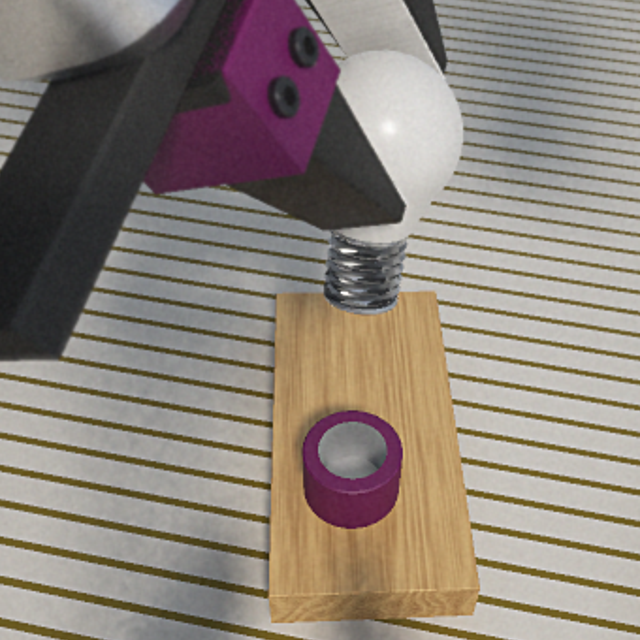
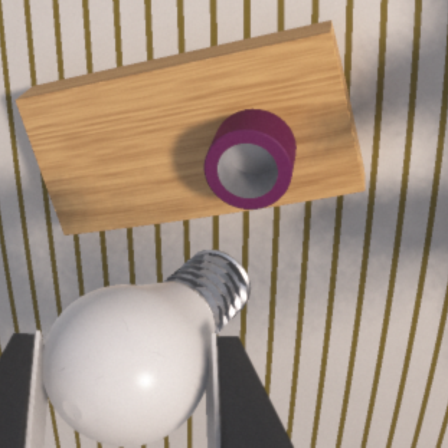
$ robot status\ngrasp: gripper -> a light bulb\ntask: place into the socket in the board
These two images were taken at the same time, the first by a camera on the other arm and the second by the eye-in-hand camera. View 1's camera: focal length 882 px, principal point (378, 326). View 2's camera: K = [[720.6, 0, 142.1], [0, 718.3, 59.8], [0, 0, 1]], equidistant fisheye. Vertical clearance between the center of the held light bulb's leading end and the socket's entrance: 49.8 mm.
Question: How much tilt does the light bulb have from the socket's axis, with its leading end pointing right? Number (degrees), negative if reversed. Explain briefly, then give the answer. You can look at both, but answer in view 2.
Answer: Leading end at (220, 279)
30 mm back along its center line: (126, 364)
If it were straight, that would be at (186, 383)
The difference has a component of 63.5 px left
At about 6.32 px/mm, that's 63.5 / 6.32 = 10.0 mm
Its tail end leans asin(10.0 / 30) = 19° that way, so its leading end points right
=> +19

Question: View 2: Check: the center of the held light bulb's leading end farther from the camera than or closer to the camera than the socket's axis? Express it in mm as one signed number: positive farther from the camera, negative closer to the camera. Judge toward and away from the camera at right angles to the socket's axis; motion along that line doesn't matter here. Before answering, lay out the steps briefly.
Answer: View 2: leading end at (220, 279), socket at (247, 171)
View 1: leading end at (360, 298), socket at (352, 449)
Let g be the gap along the axis, d the offset away from view 2's camera, and s the offset to the right in view 2
s ≈ 1.6 mm
In view 2 it looks 21.3 mm out along the axis: 0.45 g + 0.89 d - 0.01 s = 21.3
In view 1 it looks 0.5 mm across the axis (right is positive): -0.91 d - 0.42 s = 0.5
Solving: g = 49.9 mm, d = -1.3 mm
=> -1.3
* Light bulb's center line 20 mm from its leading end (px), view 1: (374, 194)
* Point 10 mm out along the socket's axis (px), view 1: (353, 422)
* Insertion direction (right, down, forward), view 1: [-0.04, 0.68, 0.73]
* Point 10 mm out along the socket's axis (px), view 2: (241, 189)
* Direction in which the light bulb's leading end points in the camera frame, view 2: [0.58, -0.24, 0.78]
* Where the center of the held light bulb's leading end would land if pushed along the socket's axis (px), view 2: (254, 168)
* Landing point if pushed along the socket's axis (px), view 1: (354, 456)
